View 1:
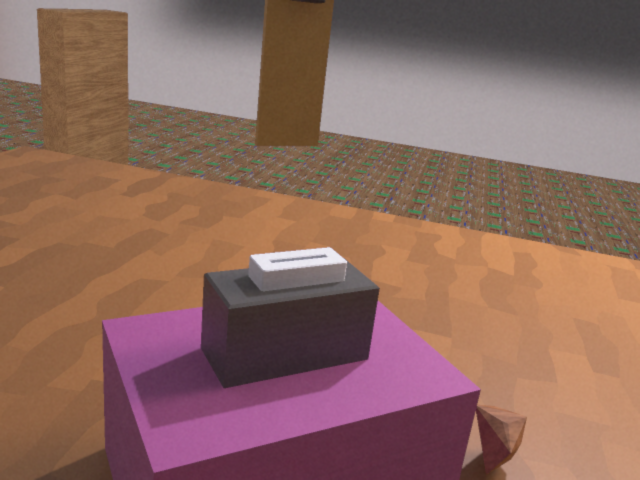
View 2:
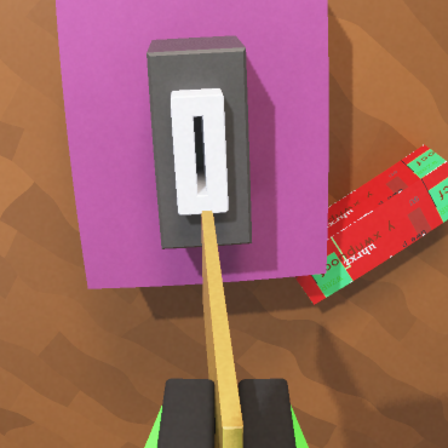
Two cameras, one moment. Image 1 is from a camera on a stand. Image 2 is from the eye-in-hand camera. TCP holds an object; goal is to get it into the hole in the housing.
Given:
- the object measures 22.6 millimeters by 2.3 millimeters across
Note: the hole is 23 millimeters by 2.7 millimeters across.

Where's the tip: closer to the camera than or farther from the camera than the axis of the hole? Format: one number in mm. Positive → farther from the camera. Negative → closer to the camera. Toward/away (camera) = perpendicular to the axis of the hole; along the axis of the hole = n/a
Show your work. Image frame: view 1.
View 1: tip at (287, 145), hole at (299, 258)
View 2: tip at (207, 258), hole at (200, 156)
Let g be the gap along the axis, d the offset away from view 1's camera, and s the offset to the right in view 1
s ≈ -8.2 mm
In view 1 it looks 38.3 mm out along the axis: 0.92 g + 0.4 d + 0.01 s = 38.3
In view 2 it looks -0.8 mm across the axis (right is positive): -0.87 d + 0.49 s = -0.8
Solving: g = 43.3 mm, d = -3.7 mm
Answer: -3.7
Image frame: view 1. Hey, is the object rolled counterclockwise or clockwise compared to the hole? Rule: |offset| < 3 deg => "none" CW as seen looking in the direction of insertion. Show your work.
Across its tip, its midline runs from (255, 145) to (316, 145)
Matched to the hole, that would run from (256, 145) to (316, 145)
So it's rolled about 2° clockwise
Answer: none
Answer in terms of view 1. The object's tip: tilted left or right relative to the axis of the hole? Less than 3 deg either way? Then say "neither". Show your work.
Tip at (287, 145)
30 mm back along its center line: (295, 56)
If it were straight, that would be at (295, 56)
The difference has a component of 0.0 px left
At about 3.06 px/mm, that's 0.0 / 3.06 = 0.0 mm
Its tail end leans asin(0.0 / 30) = 0° that way
Answer: neither
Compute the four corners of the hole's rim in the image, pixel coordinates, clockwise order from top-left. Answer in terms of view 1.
(269, 259), (324, 254), (327, 256), (272, 262)
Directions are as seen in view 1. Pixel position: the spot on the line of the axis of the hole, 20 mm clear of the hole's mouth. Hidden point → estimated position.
(304, 208)
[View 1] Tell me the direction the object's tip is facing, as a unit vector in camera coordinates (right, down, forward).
[-0.11, 0.93, 0.36]
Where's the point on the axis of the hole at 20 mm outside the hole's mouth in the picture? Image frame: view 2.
(202, 181)
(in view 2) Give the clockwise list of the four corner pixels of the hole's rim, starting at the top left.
(193, 117), (202, 116), (207, 195), (197, 195)
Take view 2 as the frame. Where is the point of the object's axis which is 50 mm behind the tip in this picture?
(224, 417)
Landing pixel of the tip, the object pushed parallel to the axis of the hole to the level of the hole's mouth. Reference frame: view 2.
(200, 187)
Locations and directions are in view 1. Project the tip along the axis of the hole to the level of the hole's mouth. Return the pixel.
(276, 260)
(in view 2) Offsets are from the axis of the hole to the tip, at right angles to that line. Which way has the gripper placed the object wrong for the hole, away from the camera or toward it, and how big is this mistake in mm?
Away from the camera, 9.0 mm.
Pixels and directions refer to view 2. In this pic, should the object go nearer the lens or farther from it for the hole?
Nearer
